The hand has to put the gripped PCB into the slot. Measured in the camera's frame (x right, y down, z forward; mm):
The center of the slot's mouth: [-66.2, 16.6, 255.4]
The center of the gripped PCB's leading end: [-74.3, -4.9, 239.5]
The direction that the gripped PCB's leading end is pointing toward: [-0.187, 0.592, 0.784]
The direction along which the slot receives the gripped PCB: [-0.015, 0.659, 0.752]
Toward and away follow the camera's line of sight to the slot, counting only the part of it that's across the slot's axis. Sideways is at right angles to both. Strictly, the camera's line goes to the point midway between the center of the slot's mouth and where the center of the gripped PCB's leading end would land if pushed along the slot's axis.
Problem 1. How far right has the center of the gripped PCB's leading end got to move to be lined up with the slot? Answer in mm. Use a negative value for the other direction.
5.7
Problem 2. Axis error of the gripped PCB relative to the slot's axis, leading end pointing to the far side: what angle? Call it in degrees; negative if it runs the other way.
8
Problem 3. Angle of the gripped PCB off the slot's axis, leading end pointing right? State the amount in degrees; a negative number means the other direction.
-7
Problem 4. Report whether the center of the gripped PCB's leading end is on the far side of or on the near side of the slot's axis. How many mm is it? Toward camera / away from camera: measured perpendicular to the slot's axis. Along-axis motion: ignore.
Far side, 8.6 mm
